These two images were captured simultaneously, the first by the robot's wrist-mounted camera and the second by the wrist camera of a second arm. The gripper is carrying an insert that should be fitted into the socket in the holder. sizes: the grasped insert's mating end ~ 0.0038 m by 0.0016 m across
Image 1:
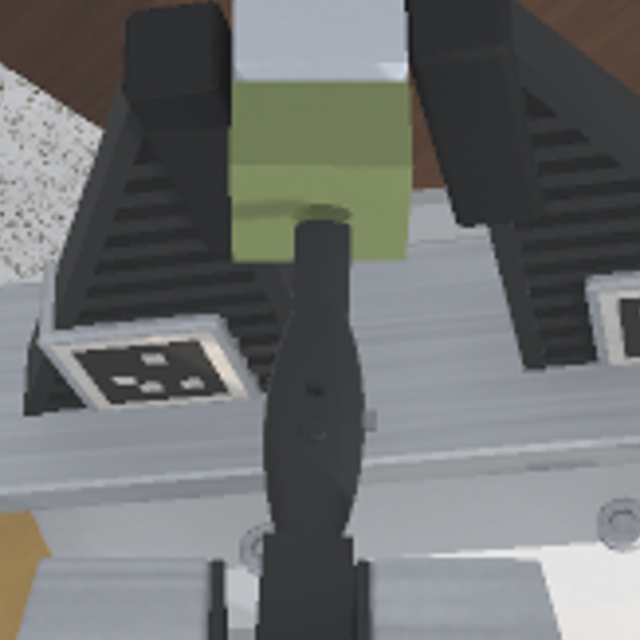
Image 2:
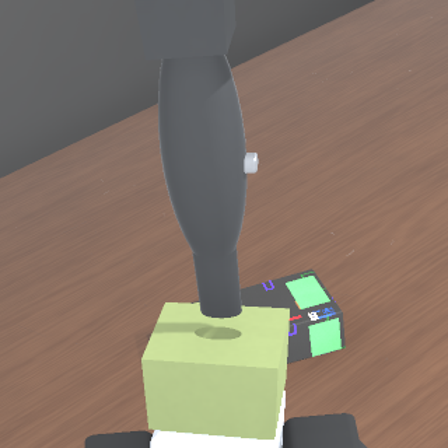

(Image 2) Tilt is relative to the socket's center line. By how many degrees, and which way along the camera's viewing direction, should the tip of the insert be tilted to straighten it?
9° toward the camera
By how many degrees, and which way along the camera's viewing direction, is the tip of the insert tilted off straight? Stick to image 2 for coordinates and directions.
9° away from the camera
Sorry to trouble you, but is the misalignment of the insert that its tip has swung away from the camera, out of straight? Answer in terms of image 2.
Yes
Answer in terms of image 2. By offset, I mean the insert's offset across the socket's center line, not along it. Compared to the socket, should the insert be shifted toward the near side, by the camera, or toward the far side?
Toward the near side, 1 mm.
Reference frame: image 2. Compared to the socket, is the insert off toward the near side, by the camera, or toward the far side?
Toward the far side, 1 mm.
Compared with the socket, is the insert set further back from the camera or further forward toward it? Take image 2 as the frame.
Further back
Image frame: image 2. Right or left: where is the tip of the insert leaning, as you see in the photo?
right
